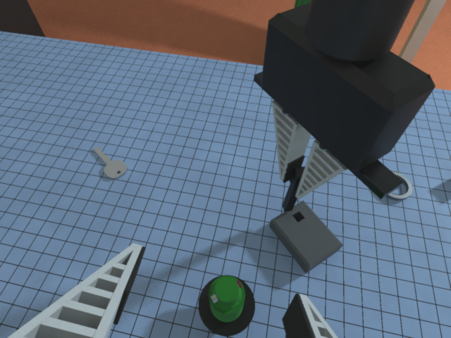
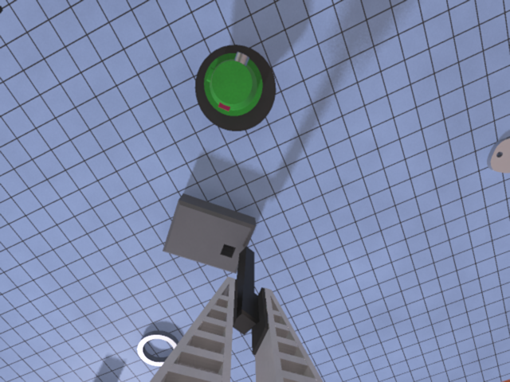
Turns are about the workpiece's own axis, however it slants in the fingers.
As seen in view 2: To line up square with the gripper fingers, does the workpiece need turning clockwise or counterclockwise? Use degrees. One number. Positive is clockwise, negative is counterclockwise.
-21
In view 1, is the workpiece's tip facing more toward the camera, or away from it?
away
